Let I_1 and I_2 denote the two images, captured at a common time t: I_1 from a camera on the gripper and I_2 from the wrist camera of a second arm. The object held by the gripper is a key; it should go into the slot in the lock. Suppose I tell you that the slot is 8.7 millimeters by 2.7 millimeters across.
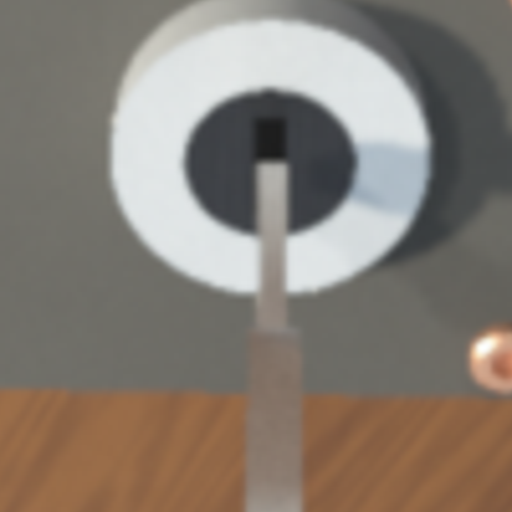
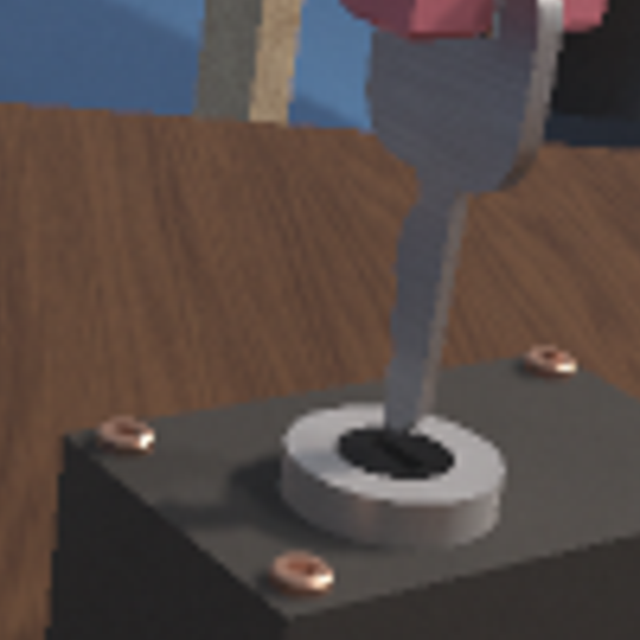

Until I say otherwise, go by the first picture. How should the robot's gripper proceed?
It's lined up and straight, so push it straight in.
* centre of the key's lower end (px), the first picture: (271, 188)
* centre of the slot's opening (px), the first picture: (269, 165)
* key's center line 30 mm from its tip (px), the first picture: (270, 436)
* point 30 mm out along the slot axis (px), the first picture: (268, 402)
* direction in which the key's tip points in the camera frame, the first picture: [0.01, -0.64, 0.77]
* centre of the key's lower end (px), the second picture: (398, 426)
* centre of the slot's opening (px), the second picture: (394, 452)
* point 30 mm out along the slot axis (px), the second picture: (435, 205)
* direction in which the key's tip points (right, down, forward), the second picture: [-0.10, 0.88, 0.46]
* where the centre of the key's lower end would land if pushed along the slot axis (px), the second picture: (393, 452)
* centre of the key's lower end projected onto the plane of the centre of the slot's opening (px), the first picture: (271, 165)

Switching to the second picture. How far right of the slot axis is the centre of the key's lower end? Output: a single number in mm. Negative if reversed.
0
